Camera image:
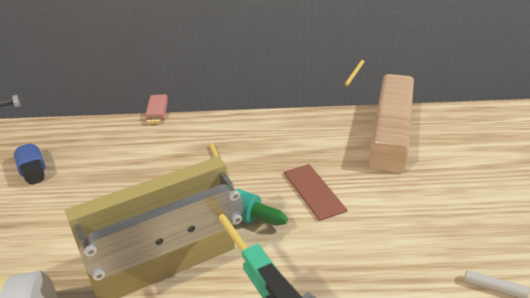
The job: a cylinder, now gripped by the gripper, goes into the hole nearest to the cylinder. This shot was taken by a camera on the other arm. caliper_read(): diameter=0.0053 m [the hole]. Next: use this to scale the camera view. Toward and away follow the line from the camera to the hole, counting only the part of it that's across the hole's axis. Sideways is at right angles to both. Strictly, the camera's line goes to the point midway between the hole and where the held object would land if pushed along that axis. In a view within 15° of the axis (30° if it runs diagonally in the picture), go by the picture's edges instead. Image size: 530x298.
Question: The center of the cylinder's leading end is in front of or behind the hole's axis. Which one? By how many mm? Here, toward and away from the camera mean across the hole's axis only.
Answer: In front, 1 mm
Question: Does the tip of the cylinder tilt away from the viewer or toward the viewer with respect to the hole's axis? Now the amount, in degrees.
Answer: 0°
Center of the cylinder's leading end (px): [221, 216]
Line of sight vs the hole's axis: 47°
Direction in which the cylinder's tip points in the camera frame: [-0.48, -0.50, 0.72]
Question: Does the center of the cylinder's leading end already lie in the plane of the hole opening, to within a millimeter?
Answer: Yes
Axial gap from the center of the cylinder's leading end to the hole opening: 0 mm
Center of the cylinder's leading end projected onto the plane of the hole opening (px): [221, 216]
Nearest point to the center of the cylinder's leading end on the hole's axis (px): [222, 217]
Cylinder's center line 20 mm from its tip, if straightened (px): [235, 236]
